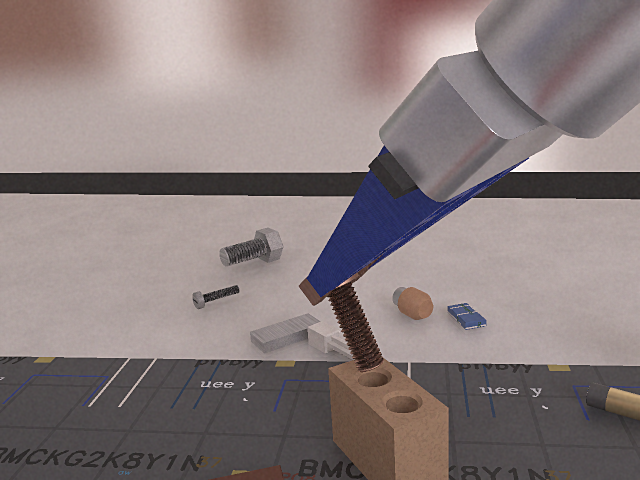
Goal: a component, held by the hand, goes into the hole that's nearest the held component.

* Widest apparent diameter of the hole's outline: 30 px
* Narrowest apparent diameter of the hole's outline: 16 px
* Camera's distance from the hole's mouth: 35.3 cm
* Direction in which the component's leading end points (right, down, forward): [0.38, 0.92, 0.05]
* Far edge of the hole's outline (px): [372, 368]
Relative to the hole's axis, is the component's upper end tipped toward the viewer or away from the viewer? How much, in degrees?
Away, 14°
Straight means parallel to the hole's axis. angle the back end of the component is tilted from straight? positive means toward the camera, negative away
-14°
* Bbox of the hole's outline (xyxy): [357, 368, 388, 384]
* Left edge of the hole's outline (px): [357, 377]
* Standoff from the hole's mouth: 7.1 mm
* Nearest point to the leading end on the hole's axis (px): [372, 365]
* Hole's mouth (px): [372, 376]
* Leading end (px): [371, 366]
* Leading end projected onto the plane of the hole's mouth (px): [371, 377]
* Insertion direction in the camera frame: [0.06, 0.94, 0.32]
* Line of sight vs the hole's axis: 59°
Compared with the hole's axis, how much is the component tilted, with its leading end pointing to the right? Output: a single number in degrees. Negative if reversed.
20
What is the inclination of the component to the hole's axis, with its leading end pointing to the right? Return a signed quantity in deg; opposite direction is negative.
20
